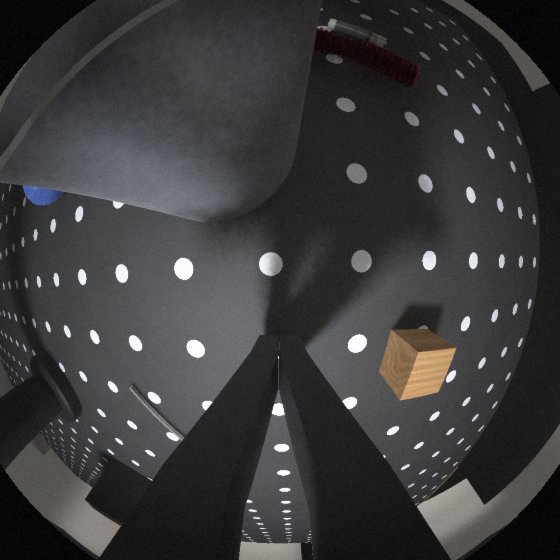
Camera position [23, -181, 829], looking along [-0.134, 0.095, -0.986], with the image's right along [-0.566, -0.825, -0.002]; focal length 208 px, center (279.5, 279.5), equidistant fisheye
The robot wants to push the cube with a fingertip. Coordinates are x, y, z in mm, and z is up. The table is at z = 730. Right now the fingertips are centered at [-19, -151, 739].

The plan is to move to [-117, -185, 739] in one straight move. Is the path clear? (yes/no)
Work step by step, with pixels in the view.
Path of the gripper's tip: [278, 353] to [397, 417]
Height above the table: 9 mm to 9 mm
Nothing is in the way.
Answer: yes

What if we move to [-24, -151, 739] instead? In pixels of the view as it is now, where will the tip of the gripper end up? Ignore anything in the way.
[284, 359]
